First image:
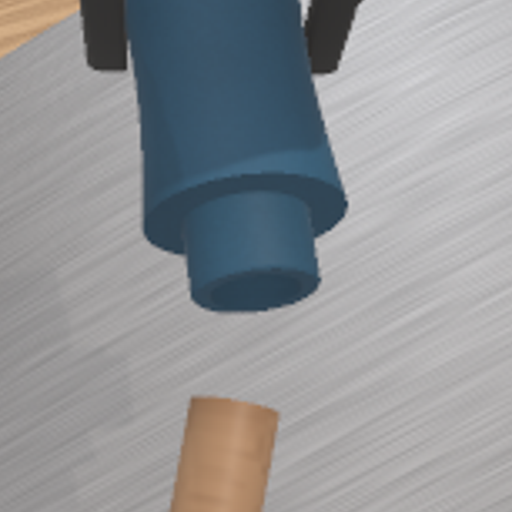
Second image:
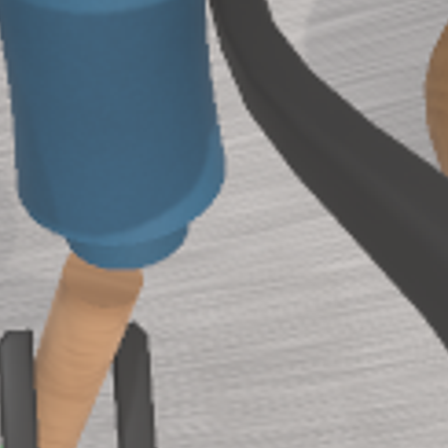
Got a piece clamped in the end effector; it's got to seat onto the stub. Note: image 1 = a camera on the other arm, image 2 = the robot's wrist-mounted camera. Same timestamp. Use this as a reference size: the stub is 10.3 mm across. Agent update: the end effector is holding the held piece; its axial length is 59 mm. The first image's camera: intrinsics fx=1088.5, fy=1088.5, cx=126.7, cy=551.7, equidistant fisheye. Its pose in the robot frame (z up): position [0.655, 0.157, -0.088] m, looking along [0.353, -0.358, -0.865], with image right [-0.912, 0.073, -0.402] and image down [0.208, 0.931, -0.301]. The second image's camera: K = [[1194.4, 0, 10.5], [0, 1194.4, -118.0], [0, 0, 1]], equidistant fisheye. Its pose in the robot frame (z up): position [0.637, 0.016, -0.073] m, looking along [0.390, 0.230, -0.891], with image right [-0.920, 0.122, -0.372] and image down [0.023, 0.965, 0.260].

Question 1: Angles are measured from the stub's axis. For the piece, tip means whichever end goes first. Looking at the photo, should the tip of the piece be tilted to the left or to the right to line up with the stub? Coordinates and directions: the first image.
To the left.

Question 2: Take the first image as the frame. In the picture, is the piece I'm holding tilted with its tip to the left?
No

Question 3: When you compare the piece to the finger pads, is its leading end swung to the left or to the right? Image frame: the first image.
right

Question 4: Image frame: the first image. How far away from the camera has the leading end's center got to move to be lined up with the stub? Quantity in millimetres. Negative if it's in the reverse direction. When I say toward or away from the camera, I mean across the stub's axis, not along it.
2

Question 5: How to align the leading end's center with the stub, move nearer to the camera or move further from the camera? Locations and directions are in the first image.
further

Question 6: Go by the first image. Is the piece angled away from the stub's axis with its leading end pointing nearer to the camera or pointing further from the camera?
nearer

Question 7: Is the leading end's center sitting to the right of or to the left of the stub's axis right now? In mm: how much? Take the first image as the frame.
0 mm

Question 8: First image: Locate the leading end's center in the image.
(256, 292)

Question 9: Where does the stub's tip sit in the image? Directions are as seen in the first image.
(235, 405)

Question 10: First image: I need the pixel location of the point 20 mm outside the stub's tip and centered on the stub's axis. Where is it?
(264, 239)

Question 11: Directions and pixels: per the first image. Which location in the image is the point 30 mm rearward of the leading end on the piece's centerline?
(221, 67)

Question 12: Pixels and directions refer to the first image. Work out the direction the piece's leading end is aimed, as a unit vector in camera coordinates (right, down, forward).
[0.10, 0.99, -0.12]

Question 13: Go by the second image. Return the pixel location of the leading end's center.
(127, 226)

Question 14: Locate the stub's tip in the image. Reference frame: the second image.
(103, 275)

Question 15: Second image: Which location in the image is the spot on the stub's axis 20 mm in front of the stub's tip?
(138, 174)

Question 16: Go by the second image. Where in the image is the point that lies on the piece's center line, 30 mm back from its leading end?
(102, 20)

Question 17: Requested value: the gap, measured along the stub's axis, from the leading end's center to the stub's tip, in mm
13 mm

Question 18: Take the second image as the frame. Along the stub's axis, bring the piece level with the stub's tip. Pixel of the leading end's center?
(104, 289)

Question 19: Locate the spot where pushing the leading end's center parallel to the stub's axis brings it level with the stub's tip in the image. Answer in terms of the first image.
(236, 403)
